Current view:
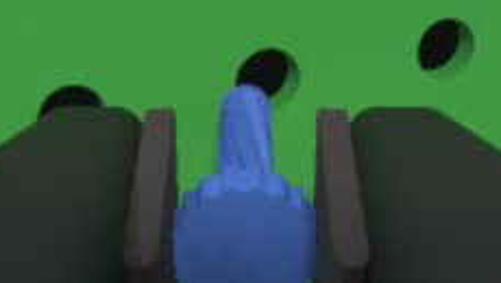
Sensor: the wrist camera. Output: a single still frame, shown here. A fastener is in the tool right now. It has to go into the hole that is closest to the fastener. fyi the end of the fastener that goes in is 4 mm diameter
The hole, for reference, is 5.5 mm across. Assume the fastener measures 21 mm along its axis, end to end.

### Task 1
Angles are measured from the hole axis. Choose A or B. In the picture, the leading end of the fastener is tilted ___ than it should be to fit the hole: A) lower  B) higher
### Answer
B

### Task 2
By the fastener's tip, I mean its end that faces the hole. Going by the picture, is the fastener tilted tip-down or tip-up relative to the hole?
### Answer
tip-up

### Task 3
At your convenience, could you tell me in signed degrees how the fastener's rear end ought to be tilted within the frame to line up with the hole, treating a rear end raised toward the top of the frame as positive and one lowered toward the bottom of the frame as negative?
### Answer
+6°

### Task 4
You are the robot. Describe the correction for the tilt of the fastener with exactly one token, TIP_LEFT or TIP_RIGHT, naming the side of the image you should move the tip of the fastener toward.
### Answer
TIP_LEFT

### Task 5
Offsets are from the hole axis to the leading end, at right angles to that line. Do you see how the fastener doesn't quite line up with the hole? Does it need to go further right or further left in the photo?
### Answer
It needs to go further right.

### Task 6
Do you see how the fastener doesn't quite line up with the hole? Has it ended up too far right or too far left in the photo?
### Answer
It's ended up too far left.

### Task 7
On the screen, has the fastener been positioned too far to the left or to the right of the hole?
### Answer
It has been positioned too far to the left.

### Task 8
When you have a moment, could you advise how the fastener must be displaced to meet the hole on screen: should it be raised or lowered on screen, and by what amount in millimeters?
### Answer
Raised, 1.4 mm

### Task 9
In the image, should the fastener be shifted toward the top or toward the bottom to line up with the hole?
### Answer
Toward the top

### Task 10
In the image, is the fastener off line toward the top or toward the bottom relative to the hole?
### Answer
Toward the bottom
